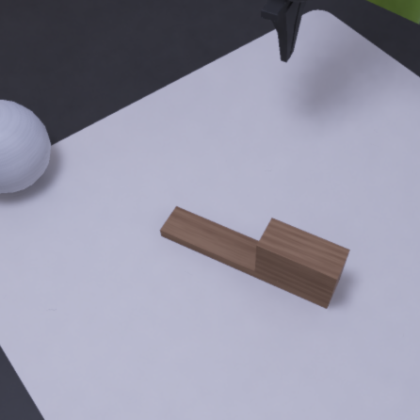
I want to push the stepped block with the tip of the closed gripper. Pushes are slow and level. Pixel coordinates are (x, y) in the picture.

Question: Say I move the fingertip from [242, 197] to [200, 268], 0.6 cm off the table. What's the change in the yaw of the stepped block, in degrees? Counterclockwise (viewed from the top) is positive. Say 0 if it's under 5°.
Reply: 34
